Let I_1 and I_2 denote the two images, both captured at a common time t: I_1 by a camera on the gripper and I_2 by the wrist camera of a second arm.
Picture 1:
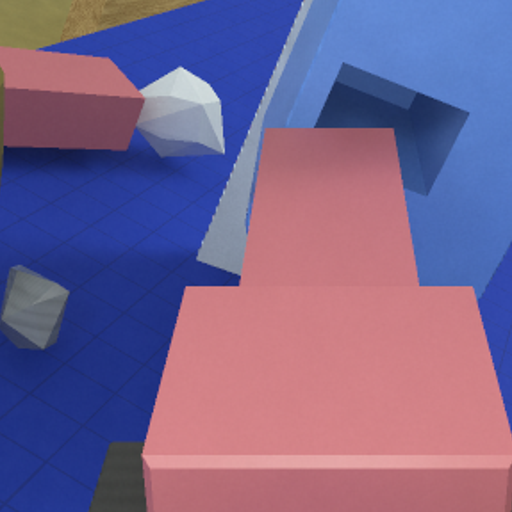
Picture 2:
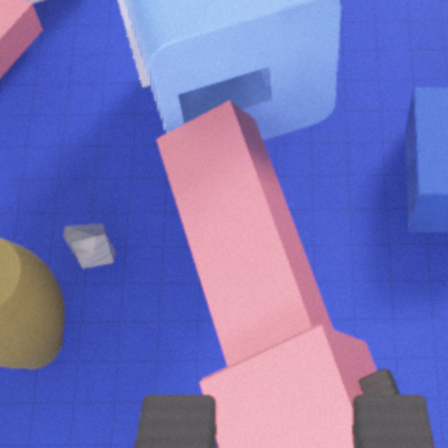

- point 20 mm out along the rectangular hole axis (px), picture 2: (244, 147)
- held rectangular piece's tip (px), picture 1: (329, 169)
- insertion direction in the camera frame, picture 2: [-0.33, -0.82, 0.48]
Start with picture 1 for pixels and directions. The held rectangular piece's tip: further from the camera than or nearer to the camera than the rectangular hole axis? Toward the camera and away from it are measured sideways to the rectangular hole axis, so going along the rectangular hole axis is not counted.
further
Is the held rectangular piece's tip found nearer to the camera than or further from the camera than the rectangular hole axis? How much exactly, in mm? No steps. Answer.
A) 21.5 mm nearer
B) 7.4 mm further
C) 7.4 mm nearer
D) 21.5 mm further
B
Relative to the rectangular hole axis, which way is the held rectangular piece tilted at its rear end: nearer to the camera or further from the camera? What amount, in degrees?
0.0°
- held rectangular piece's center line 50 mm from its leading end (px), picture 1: (329, 282)
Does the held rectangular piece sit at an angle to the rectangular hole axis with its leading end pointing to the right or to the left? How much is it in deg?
0.0°
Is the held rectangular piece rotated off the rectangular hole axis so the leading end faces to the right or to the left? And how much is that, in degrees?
0.0°
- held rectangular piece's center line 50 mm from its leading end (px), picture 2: (251, 259)
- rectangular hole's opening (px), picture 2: (226, 97)
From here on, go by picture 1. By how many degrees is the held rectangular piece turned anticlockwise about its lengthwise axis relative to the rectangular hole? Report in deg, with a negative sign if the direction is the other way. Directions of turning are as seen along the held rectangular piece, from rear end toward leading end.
22.7
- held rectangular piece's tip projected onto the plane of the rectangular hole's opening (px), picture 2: (204, 122)
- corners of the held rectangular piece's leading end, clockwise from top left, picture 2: (156, 139), (229, 100), (255, 119), (184, 156)
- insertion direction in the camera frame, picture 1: [0.00, -0.39, 0.92]
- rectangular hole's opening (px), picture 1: (386, 131)
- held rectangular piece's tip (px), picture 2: (206, 129)
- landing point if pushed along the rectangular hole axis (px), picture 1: (329, 164)
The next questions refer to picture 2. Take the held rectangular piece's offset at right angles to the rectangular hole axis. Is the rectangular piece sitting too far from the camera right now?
Yes
